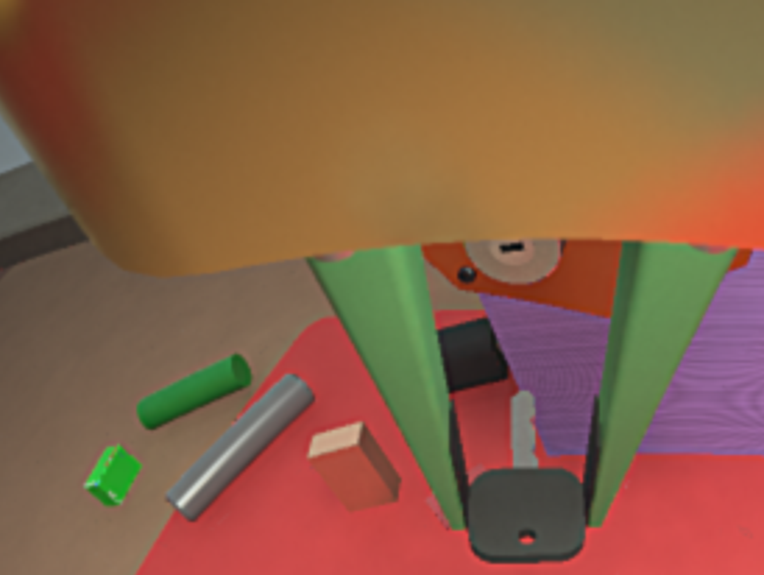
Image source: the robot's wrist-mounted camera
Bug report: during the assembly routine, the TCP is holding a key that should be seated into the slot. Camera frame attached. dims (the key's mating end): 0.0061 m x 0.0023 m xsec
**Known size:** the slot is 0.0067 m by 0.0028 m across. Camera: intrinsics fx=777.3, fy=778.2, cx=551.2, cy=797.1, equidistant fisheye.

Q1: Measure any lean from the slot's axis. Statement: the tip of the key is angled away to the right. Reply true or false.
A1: false
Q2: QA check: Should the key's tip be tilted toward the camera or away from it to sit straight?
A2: The tip should be tilted 6° toward the camera.
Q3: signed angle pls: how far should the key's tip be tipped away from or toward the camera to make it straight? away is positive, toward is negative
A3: -6°
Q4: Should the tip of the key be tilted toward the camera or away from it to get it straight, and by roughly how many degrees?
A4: Toward the camera, 6°
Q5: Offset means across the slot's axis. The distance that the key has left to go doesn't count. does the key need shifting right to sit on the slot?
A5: no
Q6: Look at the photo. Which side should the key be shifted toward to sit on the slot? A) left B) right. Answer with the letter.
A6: A
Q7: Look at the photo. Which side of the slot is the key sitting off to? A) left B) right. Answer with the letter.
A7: B
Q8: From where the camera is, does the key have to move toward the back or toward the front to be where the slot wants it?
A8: front
